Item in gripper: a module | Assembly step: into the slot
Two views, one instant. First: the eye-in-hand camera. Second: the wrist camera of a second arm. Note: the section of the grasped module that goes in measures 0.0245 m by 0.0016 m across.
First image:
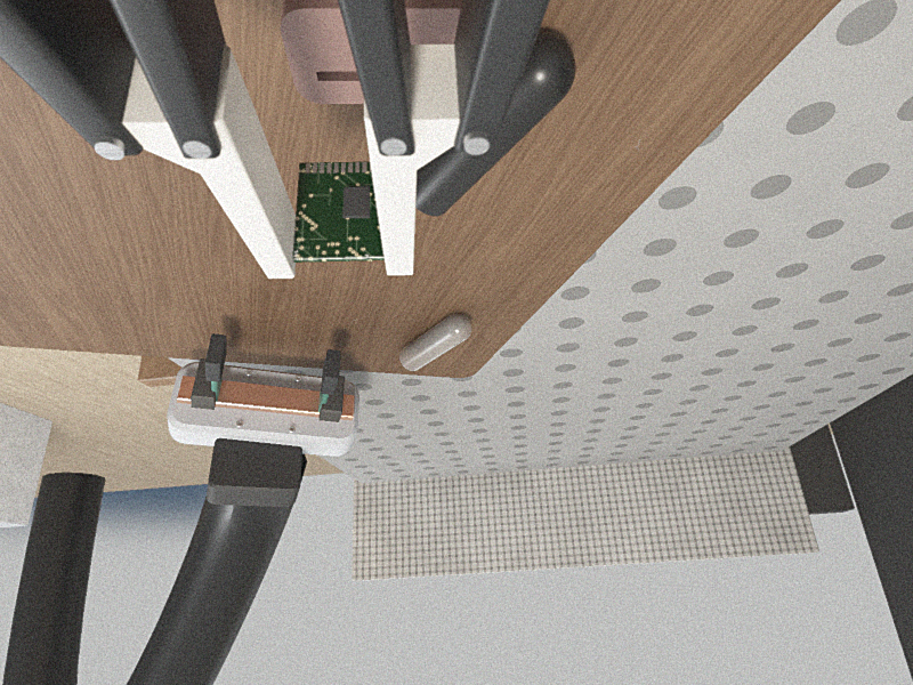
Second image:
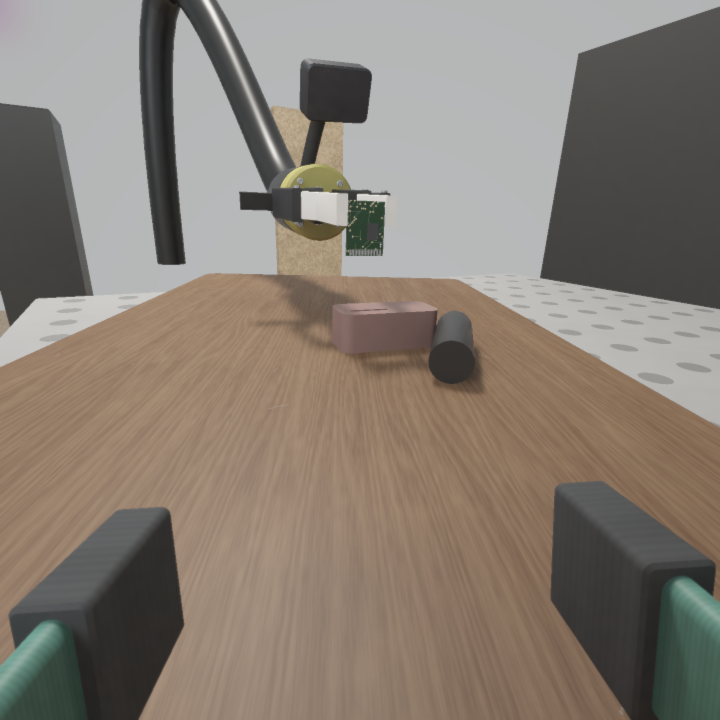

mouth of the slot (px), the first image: (359, 76)
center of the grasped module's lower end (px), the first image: (343, 163)
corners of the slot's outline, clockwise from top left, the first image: (316, 71), (402, 71), (402, 80), (318, 81)
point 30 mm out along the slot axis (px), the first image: (358, 150)
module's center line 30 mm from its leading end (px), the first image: (340, 251)
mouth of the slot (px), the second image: (369, 310)
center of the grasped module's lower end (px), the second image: (364, 256)
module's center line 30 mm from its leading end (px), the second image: (365, 205)
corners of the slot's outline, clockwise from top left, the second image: (349, 310), (386, 308), (388, 309), (350, 311)
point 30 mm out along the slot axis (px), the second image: (370, 263)
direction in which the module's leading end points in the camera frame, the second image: [-0.03, 0.94, 0.34]
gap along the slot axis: 34.9 mm
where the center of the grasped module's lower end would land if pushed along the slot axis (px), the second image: (362, 310)
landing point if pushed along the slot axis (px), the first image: (346, 75)
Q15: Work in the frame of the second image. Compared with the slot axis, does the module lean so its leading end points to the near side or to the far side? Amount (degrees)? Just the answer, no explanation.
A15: 0 degrees
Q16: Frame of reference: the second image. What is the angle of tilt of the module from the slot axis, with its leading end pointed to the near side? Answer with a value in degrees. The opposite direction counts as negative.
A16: 0
